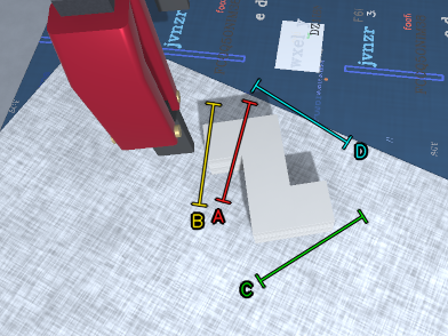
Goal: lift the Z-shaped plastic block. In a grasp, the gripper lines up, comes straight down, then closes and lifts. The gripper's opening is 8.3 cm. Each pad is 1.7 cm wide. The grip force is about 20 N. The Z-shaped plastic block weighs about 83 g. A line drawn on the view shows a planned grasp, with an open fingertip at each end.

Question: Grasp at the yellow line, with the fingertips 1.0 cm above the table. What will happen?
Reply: It's held firmly, and lifts cleanly.
